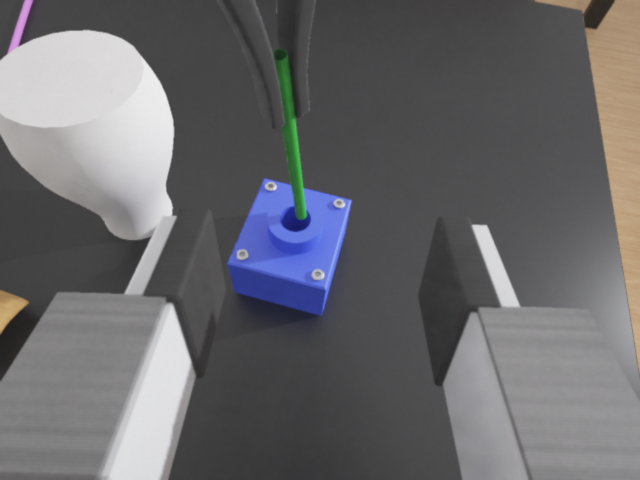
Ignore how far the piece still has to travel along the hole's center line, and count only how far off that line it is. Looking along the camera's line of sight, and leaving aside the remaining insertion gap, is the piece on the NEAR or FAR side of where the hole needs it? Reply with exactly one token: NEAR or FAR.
FAR
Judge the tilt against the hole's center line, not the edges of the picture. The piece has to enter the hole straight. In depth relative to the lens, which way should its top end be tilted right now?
Away from the lens
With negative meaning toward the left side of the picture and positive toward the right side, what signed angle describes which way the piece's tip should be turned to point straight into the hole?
-5.4°
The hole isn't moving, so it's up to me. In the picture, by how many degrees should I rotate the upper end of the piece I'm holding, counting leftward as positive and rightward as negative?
-5.4°
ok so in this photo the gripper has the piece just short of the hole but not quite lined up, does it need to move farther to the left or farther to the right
farther to the left
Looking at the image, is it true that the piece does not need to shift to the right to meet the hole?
Yes
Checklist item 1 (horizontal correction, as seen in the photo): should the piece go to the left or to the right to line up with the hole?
Left
